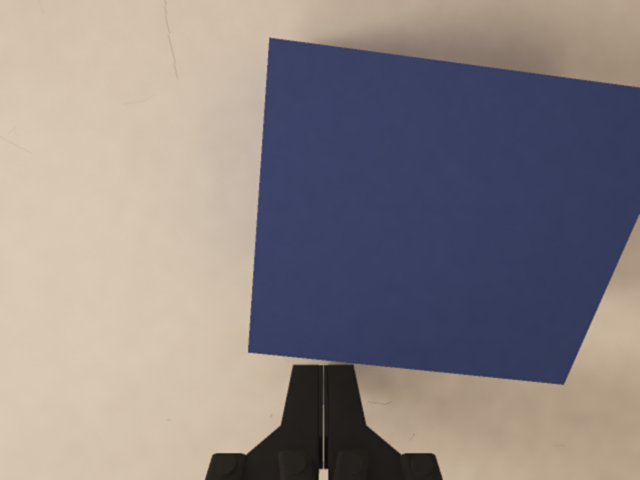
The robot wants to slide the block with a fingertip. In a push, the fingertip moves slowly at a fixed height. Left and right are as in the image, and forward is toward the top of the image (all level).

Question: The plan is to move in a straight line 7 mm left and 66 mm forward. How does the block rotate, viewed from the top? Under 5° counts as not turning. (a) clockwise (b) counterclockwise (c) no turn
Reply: a

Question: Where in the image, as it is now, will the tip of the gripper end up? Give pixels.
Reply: (293, 149)

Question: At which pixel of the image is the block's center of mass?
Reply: (418, 206)

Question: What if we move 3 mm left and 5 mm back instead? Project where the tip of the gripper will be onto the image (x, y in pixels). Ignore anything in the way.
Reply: (311, 396)
